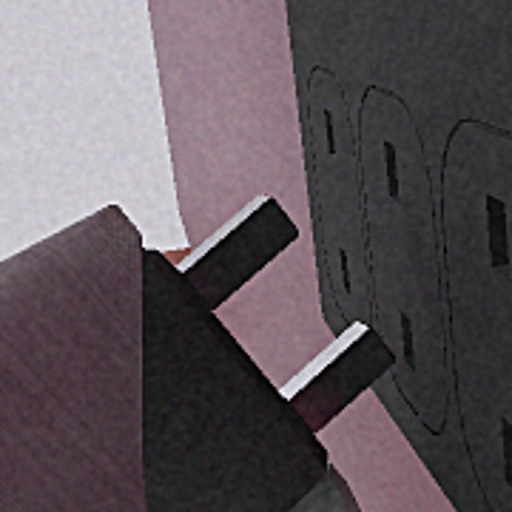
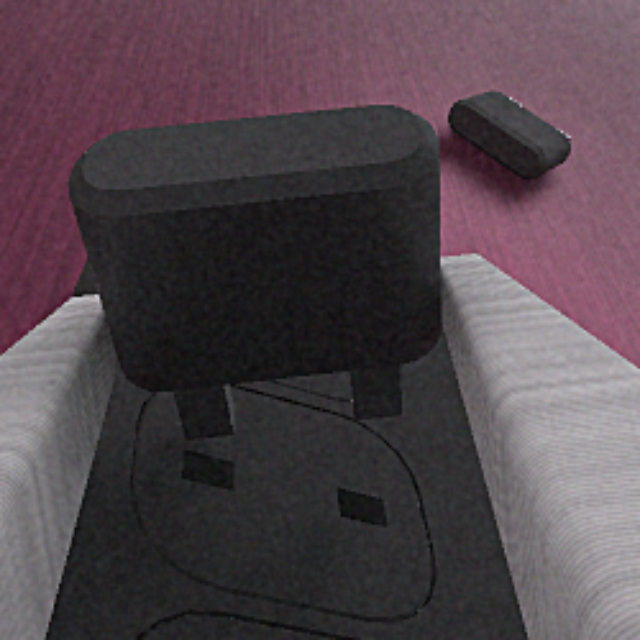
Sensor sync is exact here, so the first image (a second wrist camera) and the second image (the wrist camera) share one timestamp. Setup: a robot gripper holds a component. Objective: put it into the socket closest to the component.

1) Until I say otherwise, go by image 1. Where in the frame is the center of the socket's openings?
[399, 258]
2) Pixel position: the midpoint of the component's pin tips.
[331, 277]
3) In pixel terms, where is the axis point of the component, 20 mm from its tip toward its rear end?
[214, 380]
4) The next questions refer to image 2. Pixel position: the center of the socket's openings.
[287, 489]
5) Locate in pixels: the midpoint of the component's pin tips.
[294, 416]
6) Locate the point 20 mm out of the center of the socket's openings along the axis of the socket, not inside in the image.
[351, 374]
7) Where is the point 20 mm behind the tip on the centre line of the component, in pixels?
[279, 315]
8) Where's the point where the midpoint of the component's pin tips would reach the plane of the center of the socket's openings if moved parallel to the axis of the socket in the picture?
[270, 461]
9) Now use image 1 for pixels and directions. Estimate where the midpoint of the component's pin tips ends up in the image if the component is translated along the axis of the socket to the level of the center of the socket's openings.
[392, 267]
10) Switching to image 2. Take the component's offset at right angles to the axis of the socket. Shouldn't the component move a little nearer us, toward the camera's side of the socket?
Yes
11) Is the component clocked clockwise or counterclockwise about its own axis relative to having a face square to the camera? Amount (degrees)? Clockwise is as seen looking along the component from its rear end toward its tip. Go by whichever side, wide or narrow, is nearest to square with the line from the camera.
clockwise, 5 degrees
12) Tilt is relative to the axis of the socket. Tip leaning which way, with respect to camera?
Away from the camera.
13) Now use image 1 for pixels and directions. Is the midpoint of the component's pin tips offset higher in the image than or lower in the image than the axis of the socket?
lower
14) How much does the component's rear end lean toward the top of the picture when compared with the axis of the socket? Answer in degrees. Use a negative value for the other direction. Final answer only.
-32
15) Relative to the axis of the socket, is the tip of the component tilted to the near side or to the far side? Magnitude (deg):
far side, 3 degrees
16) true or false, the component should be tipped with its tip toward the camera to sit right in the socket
true
